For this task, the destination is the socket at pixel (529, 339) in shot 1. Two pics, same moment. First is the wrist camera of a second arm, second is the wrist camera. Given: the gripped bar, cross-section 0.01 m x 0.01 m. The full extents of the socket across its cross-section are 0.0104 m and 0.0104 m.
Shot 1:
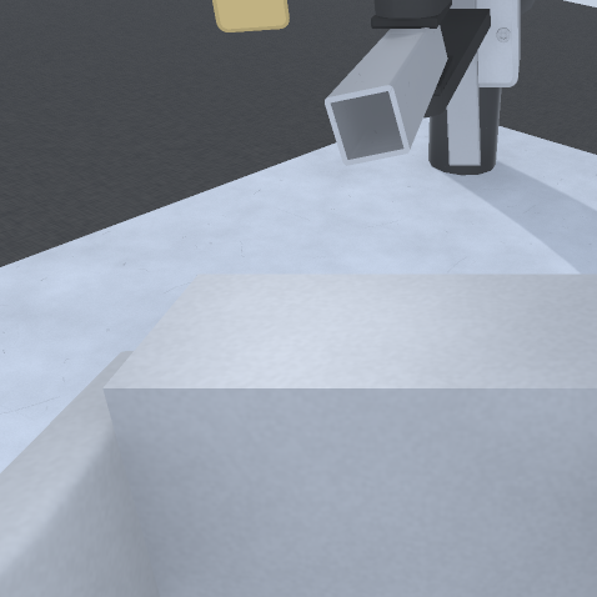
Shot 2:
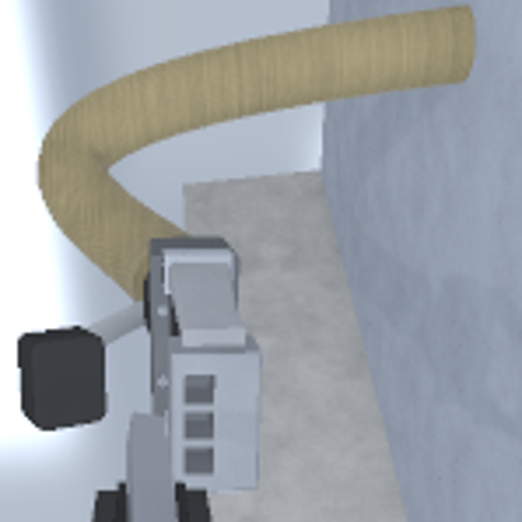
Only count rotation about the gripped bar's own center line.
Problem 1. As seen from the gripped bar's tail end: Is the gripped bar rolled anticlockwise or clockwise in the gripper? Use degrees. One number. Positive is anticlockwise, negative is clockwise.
-11
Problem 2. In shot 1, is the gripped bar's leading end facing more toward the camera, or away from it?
Toward
